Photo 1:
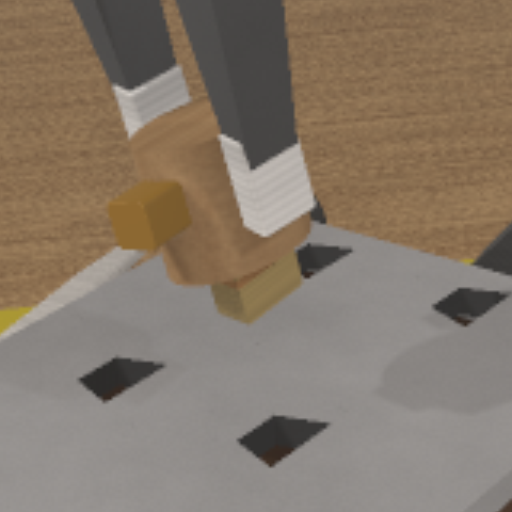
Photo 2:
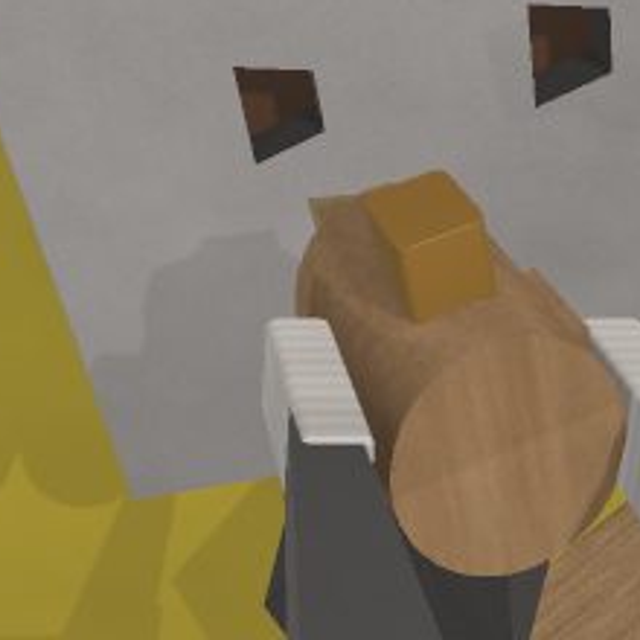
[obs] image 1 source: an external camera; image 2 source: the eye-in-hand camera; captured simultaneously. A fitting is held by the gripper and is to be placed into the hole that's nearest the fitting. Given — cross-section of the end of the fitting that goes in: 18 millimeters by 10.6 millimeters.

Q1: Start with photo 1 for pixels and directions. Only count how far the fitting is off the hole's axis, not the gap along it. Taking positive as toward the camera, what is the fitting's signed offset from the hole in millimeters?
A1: -5 mm

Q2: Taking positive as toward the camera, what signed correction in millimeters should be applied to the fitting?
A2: +5 mm

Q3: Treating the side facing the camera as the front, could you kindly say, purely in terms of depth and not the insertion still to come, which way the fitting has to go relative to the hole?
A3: Toward the front

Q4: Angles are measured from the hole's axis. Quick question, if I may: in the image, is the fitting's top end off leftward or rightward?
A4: It is off 11.3° leftward.

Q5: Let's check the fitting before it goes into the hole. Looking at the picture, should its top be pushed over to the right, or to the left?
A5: Right

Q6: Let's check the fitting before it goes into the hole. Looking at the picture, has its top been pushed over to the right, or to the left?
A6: Left

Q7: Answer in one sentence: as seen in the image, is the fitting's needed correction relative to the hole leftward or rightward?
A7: Its needed correction is rightward.

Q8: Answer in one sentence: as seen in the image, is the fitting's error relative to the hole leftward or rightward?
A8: Its error is leftward.

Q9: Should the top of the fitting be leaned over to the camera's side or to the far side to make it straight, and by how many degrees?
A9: To the camera's side, 4.0 degrees.

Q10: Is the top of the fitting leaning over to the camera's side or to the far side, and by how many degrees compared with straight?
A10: To the far side, 4.0 degrees.

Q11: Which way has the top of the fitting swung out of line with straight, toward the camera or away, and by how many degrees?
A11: Away from the camera, 4.0°
